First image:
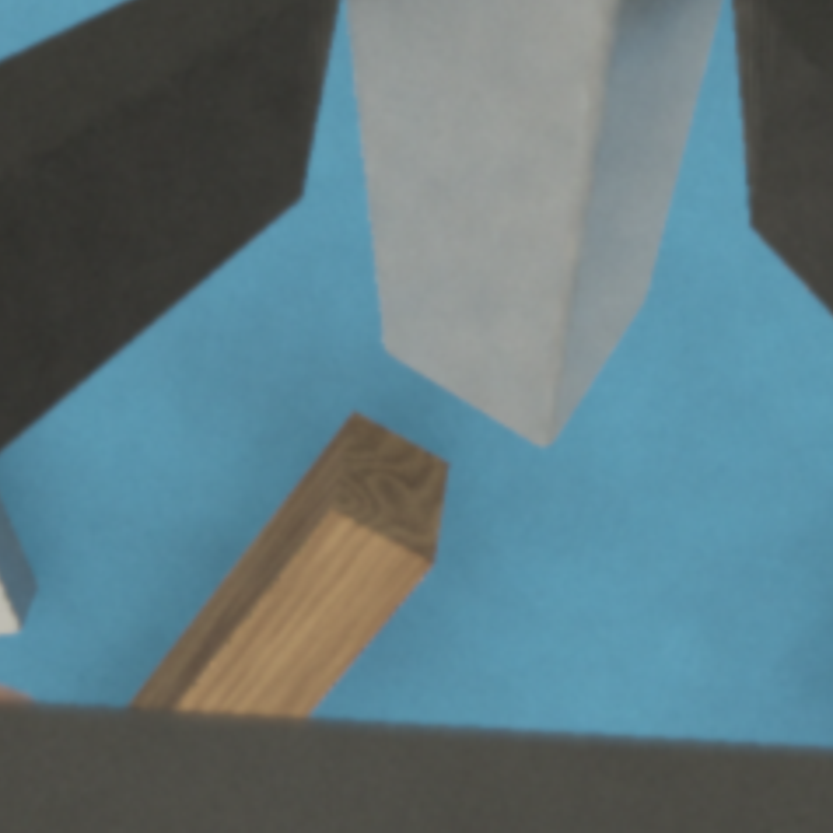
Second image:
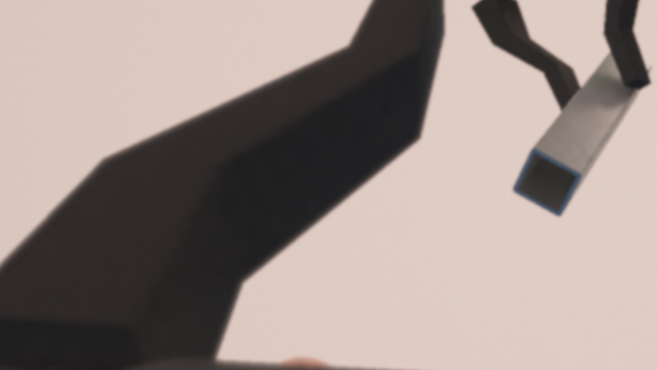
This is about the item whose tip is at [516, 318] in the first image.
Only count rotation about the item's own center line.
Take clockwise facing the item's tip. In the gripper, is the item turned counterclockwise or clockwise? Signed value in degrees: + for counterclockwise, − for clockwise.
29
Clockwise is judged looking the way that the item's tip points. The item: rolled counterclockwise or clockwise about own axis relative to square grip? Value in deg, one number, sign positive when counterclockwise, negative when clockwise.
-29
